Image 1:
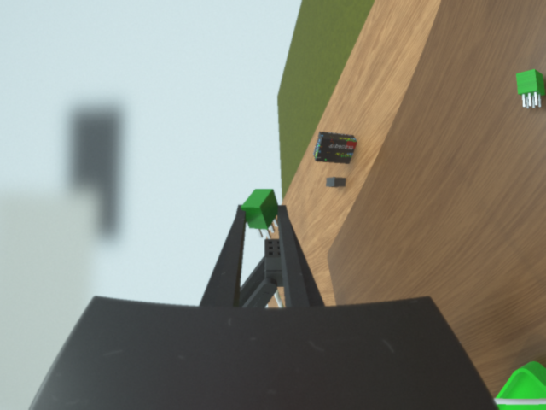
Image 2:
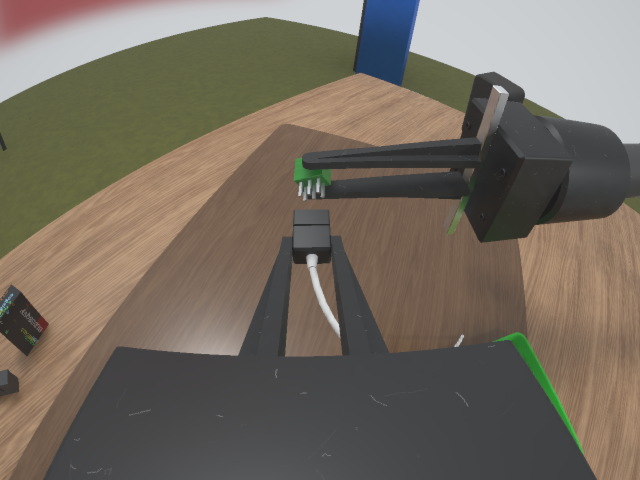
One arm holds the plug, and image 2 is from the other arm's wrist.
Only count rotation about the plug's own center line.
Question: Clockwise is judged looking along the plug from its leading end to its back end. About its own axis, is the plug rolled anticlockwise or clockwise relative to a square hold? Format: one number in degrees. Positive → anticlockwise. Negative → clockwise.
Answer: 26
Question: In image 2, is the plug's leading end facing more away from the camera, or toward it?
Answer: Toward
